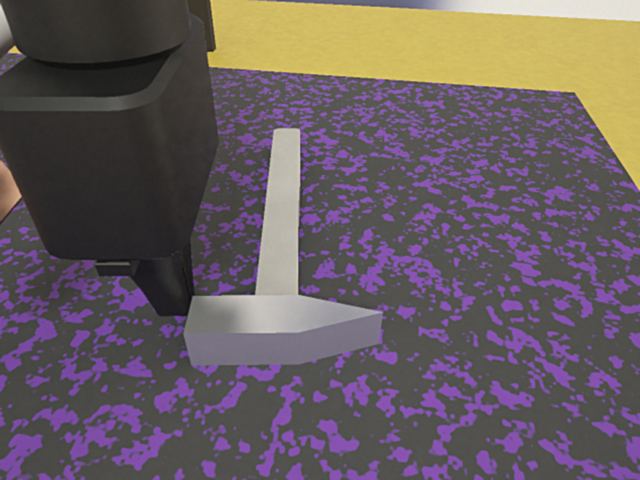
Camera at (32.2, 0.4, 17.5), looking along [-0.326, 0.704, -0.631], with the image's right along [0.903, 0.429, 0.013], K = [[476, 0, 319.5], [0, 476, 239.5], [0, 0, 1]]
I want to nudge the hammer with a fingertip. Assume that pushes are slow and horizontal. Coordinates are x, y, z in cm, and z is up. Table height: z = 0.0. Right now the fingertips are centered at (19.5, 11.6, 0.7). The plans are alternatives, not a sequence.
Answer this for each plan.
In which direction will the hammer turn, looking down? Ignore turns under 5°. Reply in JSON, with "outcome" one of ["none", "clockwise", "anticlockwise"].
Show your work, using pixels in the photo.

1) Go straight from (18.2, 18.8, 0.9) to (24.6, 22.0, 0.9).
Center of mass: (270, 309)
Path: (237, 214) to (358, 214)
Looking along the push, its line passes 7.6 cm left of the center of mass.
Pushing on the left turns it clockwise.
Answer: {"outcome": "clockwise"}

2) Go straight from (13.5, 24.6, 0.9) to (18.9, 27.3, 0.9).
Center of mass: (270, 309)
Path: (225, 154) to (310, 154)
Looking along the push, its line passes 14.9 cm left of the center of mass.
Pushing on the left turns it clockwise.
Answer: {"outcome": "clockwise"}

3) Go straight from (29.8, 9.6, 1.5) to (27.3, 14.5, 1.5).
Center of mass: (270, 309)
Path: (364, 418) to (353, 307)
Looking along the push, its line passes 3.8 cm right of the center of mass.
Pushing on the right turns it counterclockwise.
Answer: {"outcome": "anticlockwise"}
